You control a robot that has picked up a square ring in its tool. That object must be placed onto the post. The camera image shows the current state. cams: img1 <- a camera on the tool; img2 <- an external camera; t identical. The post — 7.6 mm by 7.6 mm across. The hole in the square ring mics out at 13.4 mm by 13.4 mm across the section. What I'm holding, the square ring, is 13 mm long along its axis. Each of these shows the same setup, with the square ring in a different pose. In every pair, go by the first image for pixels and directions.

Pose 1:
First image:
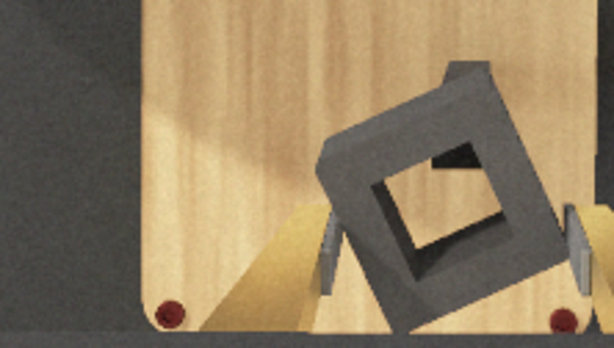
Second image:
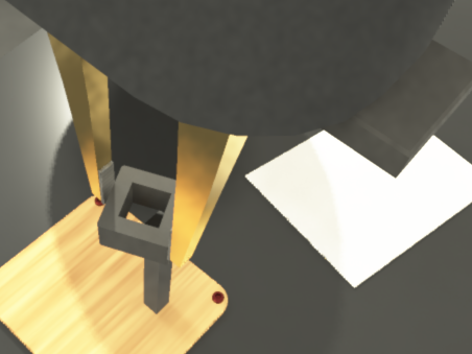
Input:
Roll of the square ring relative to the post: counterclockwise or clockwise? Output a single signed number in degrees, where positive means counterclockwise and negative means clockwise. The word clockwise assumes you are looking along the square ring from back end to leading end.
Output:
25
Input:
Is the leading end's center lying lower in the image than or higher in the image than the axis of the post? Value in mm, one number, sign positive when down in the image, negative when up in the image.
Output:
5
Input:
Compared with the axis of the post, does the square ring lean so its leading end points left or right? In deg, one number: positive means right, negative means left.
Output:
-3

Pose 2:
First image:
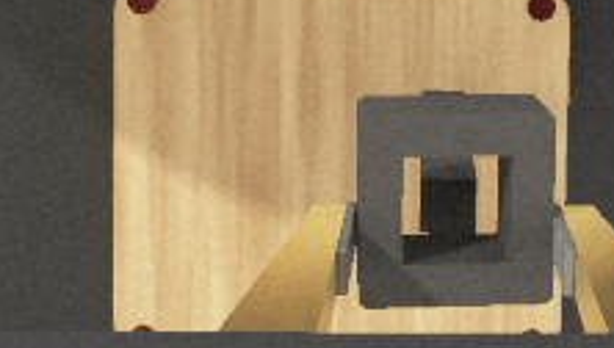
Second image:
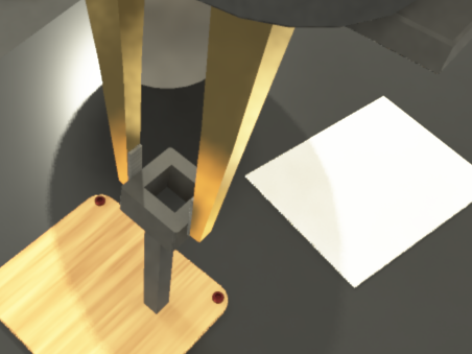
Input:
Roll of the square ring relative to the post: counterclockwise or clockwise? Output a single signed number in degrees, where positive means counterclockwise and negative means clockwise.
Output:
1
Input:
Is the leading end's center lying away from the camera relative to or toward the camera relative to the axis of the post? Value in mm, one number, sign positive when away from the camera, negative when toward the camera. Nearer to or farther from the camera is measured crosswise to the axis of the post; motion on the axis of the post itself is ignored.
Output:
-4
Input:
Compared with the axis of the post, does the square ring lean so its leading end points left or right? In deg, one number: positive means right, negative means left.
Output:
-5
